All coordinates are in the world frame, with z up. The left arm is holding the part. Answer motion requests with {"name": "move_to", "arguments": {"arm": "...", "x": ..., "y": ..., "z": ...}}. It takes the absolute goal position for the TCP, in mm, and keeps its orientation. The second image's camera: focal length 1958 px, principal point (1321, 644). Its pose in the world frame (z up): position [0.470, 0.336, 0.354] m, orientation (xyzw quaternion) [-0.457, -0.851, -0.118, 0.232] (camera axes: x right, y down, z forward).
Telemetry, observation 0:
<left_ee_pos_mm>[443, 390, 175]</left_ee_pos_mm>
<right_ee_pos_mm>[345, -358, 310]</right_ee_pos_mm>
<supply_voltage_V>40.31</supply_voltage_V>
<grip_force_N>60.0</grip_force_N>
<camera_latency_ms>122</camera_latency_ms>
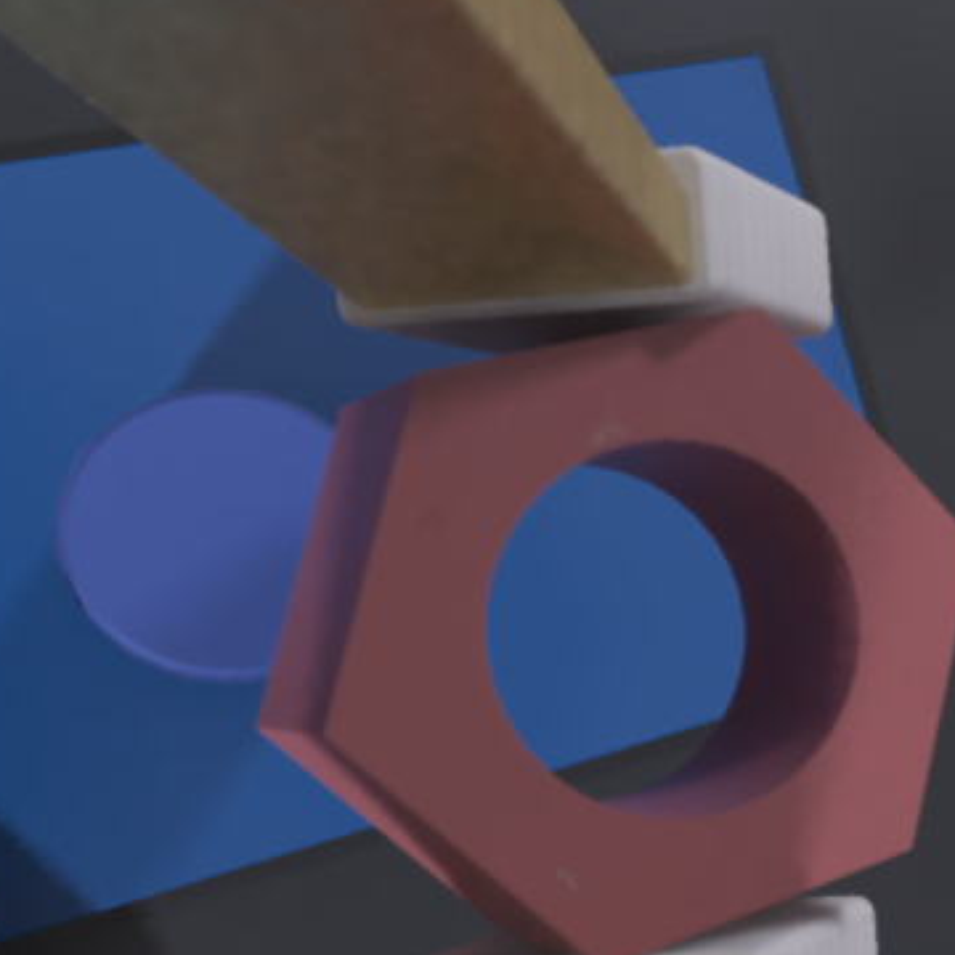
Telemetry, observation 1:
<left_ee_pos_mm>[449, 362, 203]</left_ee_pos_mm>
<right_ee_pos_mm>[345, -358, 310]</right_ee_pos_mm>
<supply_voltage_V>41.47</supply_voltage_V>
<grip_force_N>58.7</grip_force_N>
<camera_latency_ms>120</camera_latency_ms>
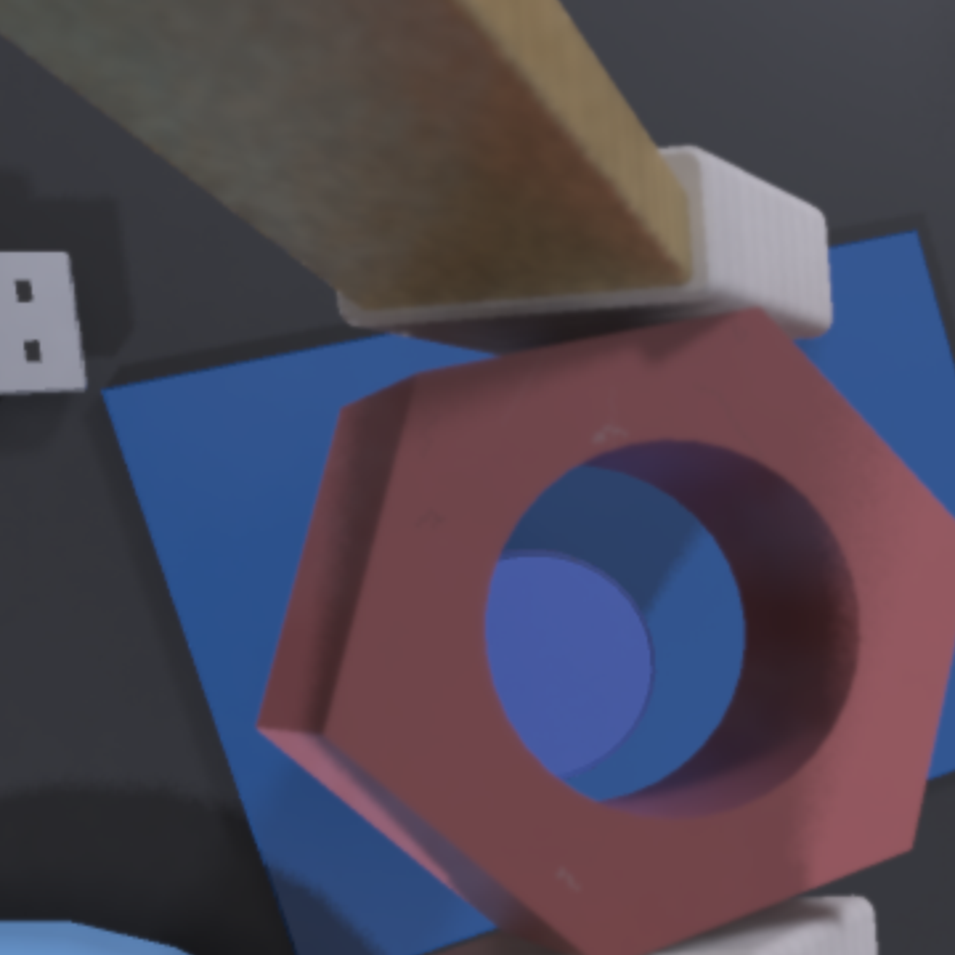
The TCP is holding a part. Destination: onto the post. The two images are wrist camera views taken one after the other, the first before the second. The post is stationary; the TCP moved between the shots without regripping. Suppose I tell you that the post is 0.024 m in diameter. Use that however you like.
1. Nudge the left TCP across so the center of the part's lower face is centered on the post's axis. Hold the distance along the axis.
{"name": "move_to", "arguments": {"arm": "left", "x": 448, "y": 367, "z": 203}}

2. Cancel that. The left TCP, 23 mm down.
{"name": "move_to", "arguments": {"arm": "left", "x": 449, "y": 362, "z": 180}}
